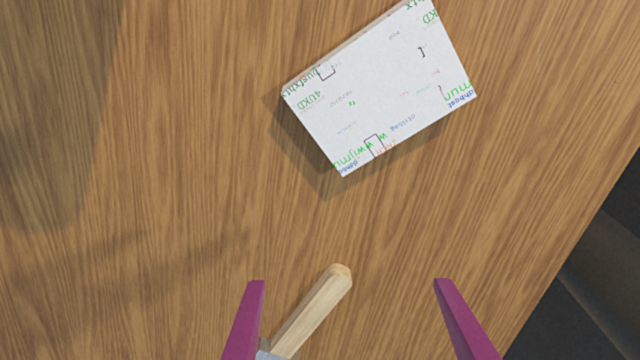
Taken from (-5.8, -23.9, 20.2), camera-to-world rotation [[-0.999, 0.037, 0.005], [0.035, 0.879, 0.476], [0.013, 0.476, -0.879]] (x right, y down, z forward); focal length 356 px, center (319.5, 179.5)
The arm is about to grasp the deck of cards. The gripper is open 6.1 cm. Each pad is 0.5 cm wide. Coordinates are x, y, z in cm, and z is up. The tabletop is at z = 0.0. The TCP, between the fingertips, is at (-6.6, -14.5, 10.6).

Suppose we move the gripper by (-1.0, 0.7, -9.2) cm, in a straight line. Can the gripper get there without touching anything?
Yes.

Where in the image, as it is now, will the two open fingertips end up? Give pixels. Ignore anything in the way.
(301, 179) and (403, 178)

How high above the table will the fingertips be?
1.4 cm

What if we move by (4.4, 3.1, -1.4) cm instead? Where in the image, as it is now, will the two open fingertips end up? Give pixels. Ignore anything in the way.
(176, 316) and (316, 314)

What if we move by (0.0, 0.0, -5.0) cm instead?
(277, 208) and (403, 206)

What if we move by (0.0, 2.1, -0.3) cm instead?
(271, 317) and (424, 315)

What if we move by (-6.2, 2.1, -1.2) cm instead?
(422, 294) and (567, 292)
